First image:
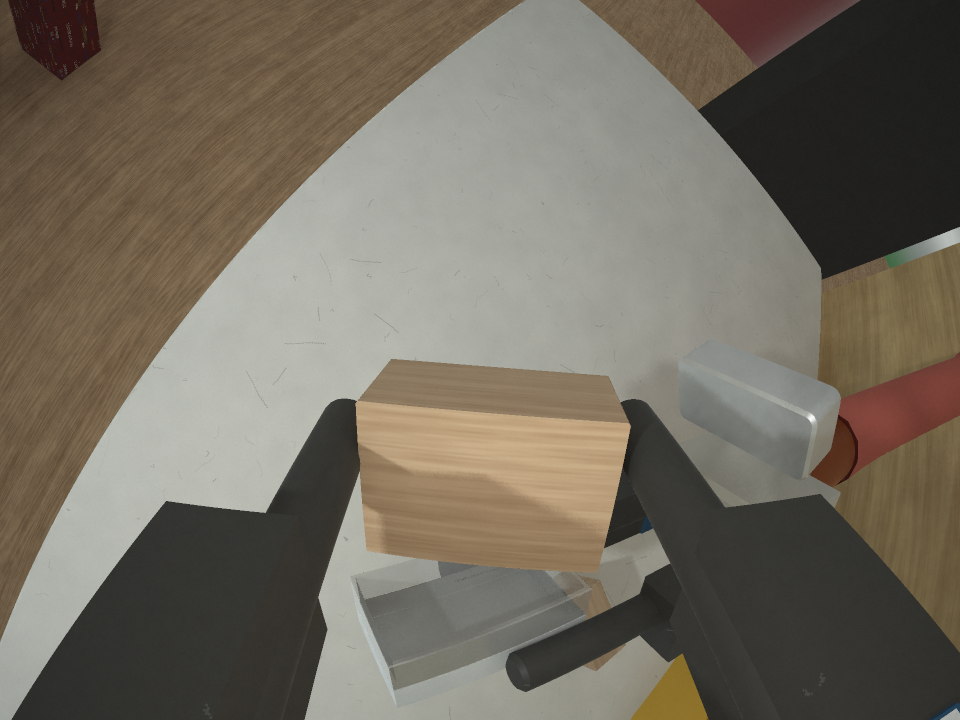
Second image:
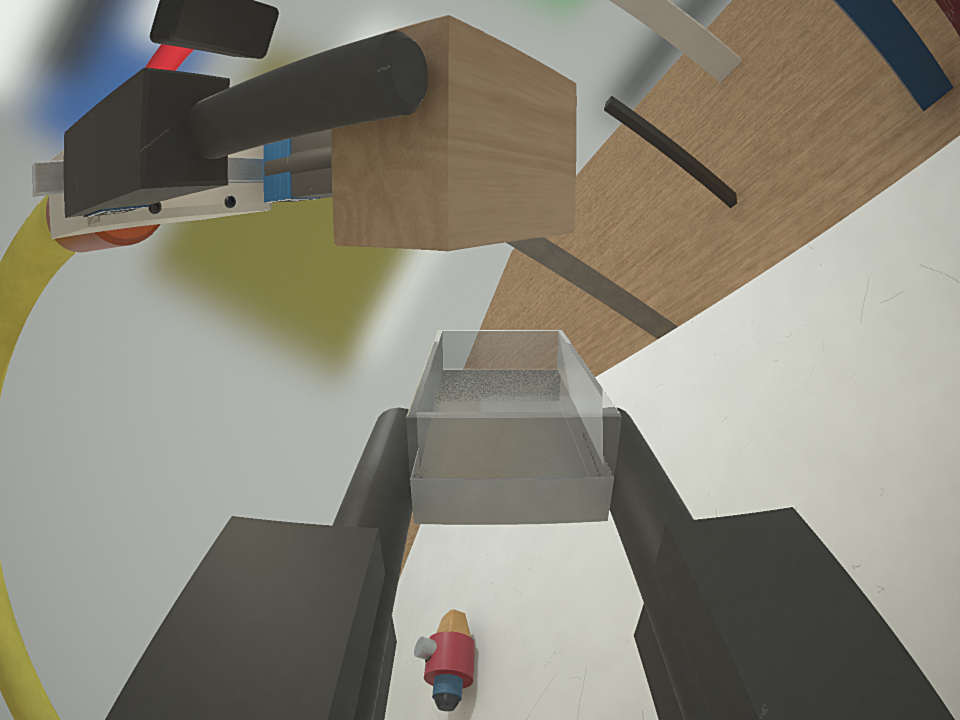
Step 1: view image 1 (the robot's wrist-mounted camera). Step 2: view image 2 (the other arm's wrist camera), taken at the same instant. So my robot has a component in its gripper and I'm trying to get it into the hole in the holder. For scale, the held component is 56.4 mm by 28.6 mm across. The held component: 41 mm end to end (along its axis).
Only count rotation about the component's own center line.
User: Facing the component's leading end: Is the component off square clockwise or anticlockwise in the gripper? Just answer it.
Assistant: anticlockwise
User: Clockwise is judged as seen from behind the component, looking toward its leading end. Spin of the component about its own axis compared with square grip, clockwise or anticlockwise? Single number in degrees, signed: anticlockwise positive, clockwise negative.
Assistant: -7
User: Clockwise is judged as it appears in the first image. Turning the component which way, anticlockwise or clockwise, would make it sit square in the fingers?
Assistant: anticlockwise
